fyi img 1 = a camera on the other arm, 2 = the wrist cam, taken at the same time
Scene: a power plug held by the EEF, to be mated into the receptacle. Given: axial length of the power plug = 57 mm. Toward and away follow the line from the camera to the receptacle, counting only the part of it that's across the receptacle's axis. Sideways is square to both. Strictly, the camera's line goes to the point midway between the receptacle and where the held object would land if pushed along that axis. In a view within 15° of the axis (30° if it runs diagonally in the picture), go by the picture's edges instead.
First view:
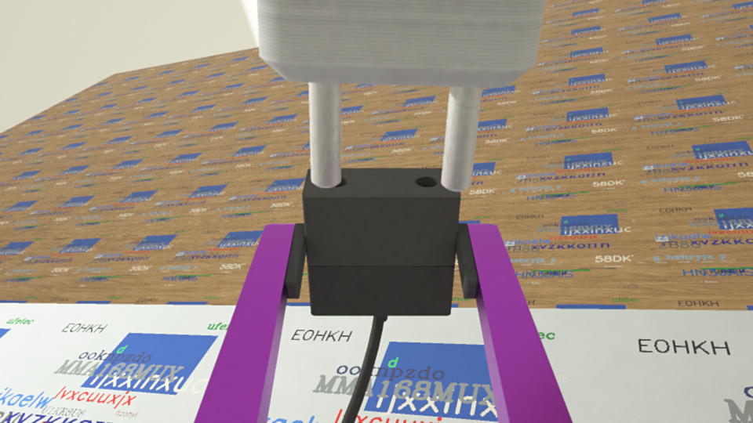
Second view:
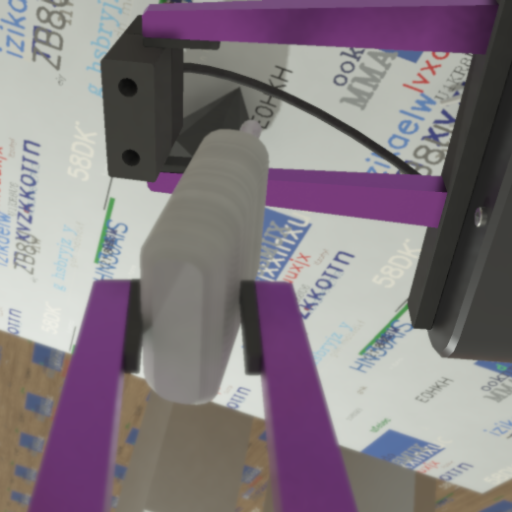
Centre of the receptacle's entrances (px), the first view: (381, 181)
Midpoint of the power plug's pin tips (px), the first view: (391, 184)
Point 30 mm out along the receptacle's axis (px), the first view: (381, 36)
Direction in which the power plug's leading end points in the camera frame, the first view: [-0.03, 0.88, 0.47]
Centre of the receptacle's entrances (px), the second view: (129, 123)
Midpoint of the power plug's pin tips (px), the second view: (249, 168)
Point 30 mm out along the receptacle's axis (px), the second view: (89, 187)
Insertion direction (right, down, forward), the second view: [0.23, -0.60, 0.76]
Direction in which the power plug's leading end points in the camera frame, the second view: [0.28, -0.57, 0.77]
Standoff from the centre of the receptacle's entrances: 16.2 mm
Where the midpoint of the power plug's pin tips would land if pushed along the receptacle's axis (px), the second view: (259, 134)
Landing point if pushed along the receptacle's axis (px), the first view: (389, 274)

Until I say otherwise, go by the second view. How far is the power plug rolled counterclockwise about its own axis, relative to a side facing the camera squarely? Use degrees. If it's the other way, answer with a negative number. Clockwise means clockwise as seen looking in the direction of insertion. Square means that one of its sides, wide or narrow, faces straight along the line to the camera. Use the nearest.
+17

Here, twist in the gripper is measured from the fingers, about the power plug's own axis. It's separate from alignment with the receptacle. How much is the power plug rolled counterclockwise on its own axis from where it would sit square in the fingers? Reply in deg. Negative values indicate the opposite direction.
0

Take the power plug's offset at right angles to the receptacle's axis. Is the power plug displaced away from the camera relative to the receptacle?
No

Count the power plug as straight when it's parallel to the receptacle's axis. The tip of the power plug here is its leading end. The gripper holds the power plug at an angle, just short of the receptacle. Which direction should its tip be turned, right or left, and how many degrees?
Left, 3 degrees

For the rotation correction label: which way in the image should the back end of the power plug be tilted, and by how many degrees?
Right, 3°

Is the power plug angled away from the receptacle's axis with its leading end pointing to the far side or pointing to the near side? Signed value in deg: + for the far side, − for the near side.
+1
